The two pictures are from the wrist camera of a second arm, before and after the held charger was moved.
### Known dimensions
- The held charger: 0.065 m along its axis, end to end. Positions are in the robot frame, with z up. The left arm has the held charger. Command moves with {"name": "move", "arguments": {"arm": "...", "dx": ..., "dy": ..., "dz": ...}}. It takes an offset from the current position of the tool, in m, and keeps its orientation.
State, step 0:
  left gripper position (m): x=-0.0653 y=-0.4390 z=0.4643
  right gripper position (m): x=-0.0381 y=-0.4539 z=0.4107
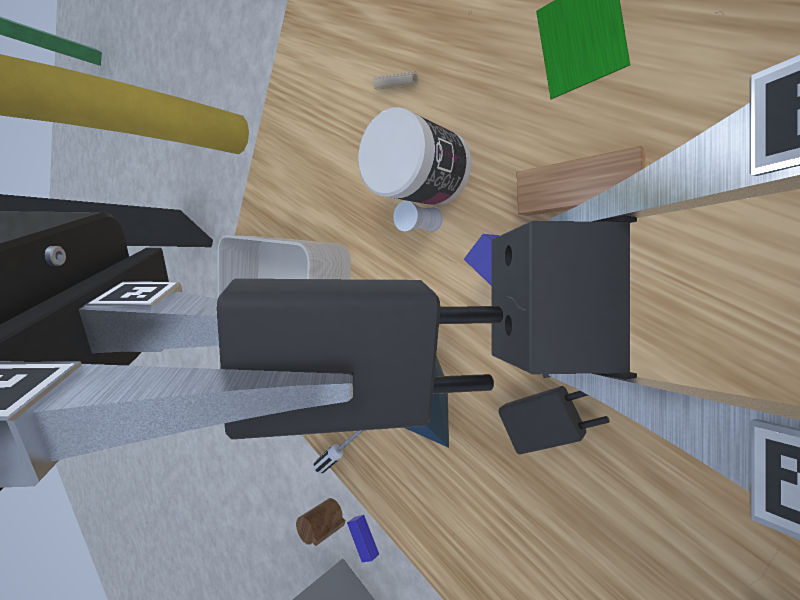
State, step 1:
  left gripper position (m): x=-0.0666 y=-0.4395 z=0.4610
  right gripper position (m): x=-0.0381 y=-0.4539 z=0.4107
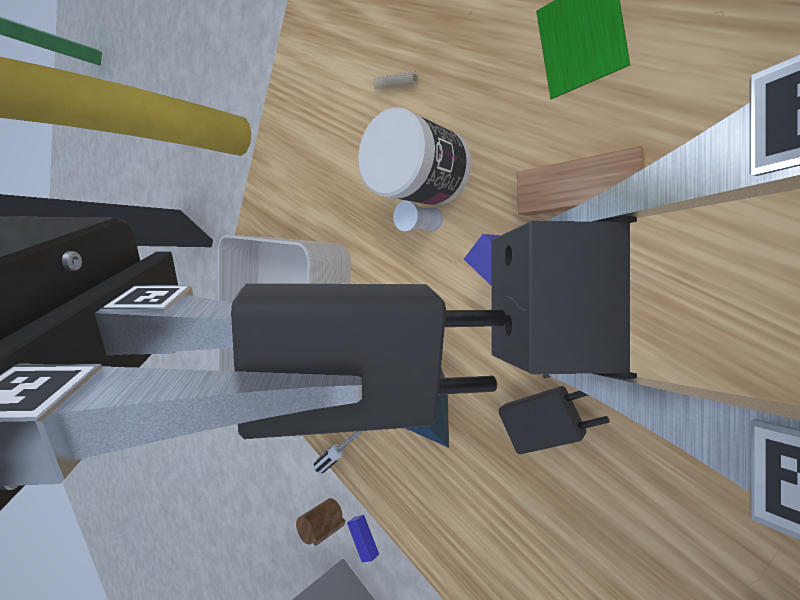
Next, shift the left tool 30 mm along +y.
{"name": "move", "arguments": {"arm": "left", "dx": 0.0000, "dy": 0.0300, "dz": 0.0000}}
